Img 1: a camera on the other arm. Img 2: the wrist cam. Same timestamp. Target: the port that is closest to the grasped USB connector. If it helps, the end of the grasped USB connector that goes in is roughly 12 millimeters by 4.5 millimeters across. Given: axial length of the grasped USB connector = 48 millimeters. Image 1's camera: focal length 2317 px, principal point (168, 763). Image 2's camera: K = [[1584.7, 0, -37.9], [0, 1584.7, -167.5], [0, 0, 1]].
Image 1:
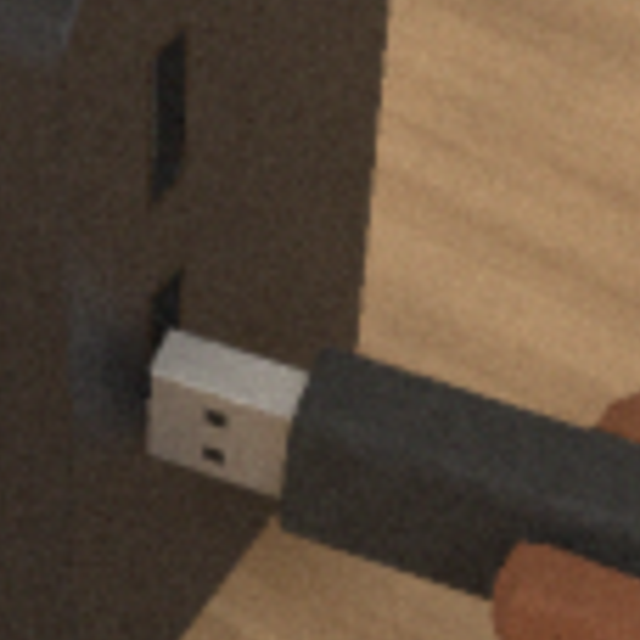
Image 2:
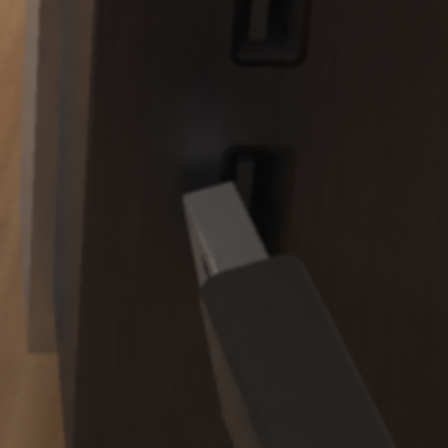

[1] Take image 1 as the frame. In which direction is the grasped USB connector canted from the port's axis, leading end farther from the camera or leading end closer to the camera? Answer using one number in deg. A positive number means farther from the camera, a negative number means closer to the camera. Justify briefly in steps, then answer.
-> If it were straight, the grasped USB connector would be seen about 69° from end-on
It's seen about 79° from end-on
Its back end leans 79 - 69 = 10° farther from the camera, so its leading end points closer to the camera
Answer: -10

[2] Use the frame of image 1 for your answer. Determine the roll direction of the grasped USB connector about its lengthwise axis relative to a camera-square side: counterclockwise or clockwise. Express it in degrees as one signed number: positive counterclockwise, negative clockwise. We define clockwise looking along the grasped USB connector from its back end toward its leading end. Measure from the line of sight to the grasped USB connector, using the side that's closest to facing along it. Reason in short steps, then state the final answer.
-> Across its leading end, its midline runs from (146, 414) to (167, 370)
Square to the camera, that would run from (148, 419) to (165, 364)
So it's rolled about 32° clockwise
Answer: -32

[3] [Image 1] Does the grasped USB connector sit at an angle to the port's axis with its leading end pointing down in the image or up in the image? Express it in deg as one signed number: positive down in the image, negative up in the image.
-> +2

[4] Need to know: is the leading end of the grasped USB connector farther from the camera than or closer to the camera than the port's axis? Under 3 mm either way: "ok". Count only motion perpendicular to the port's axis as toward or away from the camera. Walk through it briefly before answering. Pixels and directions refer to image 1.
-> Image 1: leading end at (157, 392), port at (164, 347)
Image 2: leading end at (216, 239), port at (253, 214)
Let g be the gap along the axis, d the offset away from image 1's camera, and s the offset downward in image 1
s ≈ 3.5 mm
In image 1 it looks 0.7 mm out along the axis: 0.93 g + 0.37 d = 0.7
In image 2 it looks 1.2 mm out along the axis: 0.58 g + 0.72 d + 0.38 s = 1.2
Solving: g = 1.2 mm, d = -1.2 mm
Answer: ok

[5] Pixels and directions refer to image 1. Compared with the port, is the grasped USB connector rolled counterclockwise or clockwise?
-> Counterclockwise
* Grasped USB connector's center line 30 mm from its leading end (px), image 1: (518, 511)
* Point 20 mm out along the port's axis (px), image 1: (391, 431)
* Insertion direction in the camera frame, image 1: [-0.88, -0.38, 0.30]
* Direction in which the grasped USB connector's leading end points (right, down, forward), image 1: [-0.93, -0.33, 0.13]
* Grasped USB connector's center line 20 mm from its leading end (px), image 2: (294, 416)
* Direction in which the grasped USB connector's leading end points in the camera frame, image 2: [-0.15, -0.44, 0.89]
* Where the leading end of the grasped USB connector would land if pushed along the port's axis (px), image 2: (214, 231)
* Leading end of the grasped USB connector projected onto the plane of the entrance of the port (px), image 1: (144, 387)

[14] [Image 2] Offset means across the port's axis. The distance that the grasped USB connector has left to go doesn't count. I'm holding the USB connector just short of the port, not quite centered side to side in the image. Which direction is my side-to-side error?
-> Leftward.

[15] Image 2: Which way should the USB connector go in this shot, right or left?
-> It should go right.
